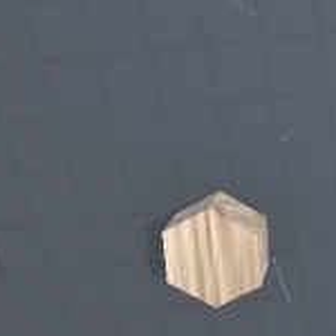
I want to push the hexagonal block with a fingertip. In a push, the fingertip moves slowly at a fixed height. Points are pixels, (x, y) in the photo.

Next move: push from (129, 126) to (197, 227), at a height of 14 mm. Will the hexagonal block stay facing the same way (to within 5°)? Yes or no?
Yes
